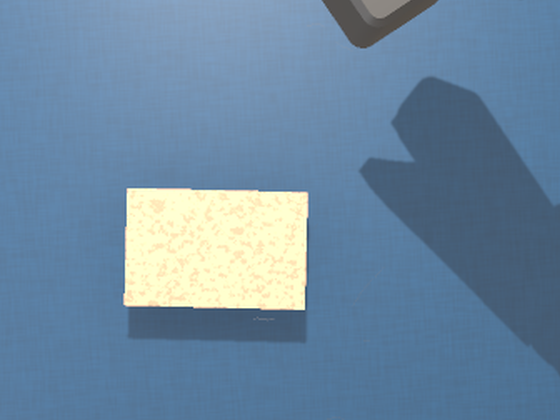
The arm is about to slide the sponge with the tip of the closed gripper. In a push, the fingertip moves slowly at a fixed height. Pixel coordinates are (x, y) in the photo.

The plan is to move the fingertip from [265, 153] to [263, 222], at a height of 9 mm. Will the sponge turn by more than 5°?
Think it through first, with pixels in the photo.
In the photo, it goes mostly down.
The center of mass is at [216, 247].
The push's line passes right of the center of mass.
Pushing down, right of the center of mass, turns it clockwise.
Answer: Yes.
